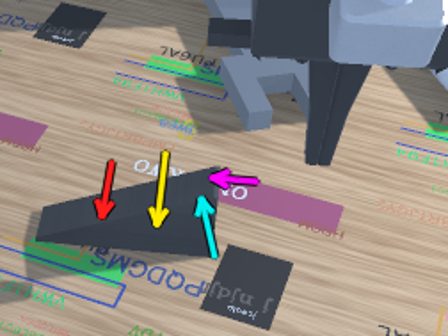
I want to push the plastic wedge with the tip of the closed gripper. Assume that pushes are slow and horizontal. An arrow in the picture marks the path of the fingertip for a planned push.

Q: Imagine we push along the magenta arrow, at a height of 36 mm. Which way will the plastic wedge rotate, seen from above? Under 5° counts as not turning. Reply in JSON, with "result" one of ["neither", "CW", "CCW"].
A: {"result": "neither"}
